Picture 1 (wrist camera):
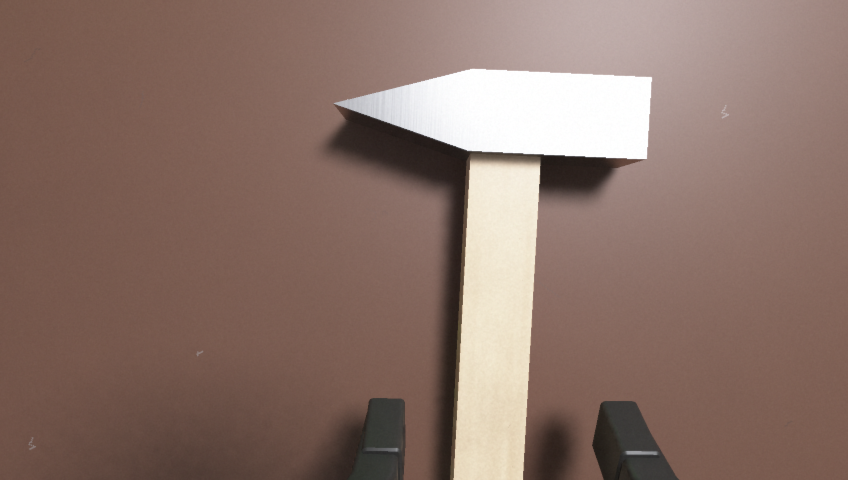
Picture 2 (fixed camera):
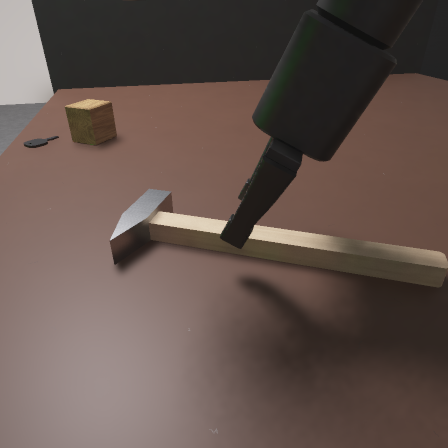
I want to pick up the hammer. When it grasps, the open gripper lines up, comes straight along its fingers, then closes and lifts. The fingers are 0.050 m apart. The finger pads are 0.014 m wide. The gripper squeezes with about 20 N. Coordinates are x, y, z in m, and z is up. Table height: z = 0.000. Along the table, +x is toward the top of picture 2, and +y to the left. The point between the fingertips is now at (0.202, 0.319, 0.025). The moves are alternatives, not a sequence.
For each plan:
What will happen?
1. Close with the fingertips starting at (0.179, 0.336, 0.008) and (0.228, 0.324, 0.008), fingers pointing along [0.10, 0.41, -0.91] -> It's held firmly, and lifts cleanly.
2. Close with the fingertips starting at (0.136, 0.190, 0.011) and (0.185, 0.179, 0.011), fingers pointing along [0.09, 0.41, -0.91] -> It swings in the fingers, since they grip too far from its center of mass.
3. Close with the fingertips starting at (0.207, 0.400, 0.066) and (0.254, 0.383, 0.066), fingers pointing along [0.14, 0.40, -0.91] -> The fingers miss it, and close on air.
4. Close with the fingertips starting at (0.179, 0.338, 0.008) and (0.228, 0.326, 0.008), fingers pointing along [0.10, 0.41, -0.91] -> It's held firmly, and lifts cleanly.
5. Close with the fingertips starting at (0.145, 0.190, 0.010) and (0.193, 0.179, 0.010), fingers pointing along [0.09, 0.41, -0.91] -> It swings in the fingers, since they grip too far from its center of mass.
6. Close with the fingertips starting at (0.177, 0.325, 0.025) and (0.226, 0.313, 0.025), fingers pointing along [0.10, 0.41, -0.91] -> The fingers miss it, and close on air.
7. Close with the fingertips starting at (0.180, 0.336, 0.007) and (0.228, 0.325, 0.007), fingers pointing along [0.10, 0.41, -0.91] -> It's held firmly, and lifts cleanly.
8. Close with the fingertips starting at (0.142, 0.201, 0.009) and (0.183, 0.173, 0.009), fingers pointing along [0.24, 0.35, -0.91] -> It swings in the fingers, since they grip too far from its center of mass.
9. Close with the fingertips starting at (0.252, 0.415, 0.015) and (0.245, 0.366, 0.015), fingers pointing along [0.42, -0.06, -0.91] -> It's held firmly, and lifts cleanly.
